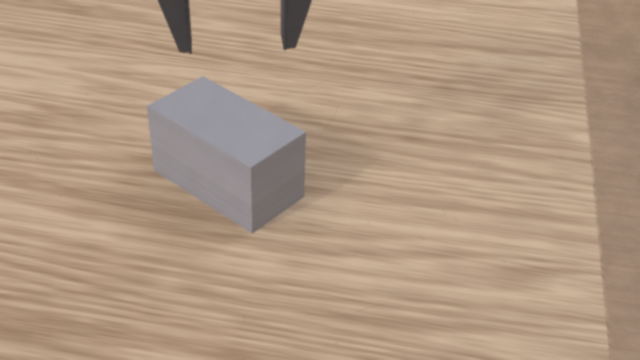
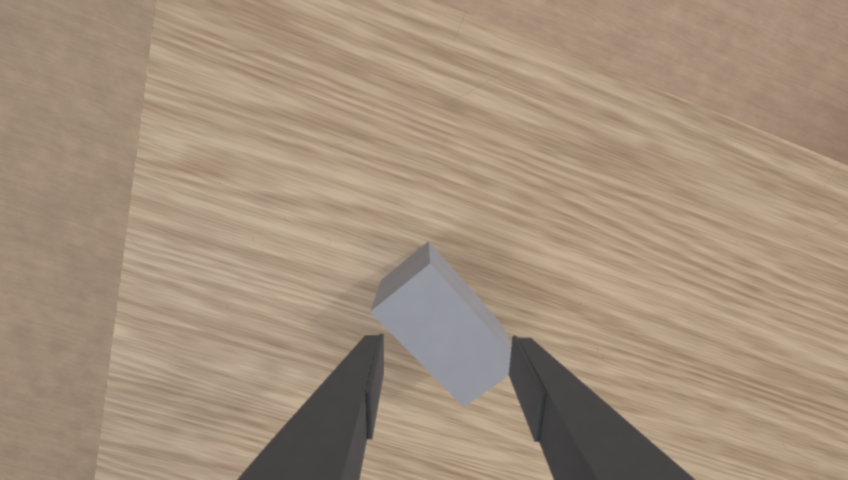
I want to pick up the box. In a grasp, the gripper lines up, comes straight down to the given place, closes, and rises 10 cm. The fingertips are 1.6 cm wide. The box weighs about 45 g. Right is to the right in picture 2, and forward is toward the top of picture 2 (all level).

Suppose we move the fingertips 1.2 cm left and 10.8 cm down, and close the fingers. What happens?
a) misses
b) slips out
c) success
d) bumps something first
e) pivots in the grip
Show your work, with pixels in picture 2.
Open fingertips: (383, 258) and (450, 259)
Their height above the table: 1.0 cm
Way in: a finger hits the box at (455, 291).
Answer: d
